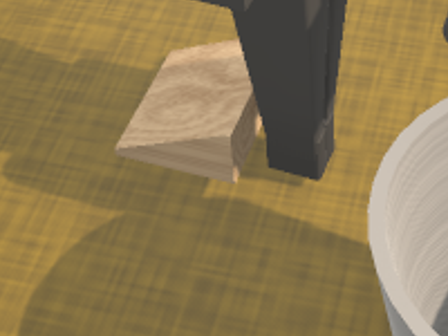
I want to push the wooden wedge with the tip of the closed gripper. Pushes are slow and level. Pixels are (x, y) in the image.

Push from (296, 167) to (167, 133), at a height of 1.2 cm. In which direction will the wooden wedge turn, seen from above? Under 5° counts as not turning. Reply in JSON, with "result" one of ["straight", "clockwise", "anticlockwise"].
{"result": "clockwise"}

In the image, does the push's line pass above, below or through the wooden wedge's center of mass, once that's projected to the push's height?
Below it
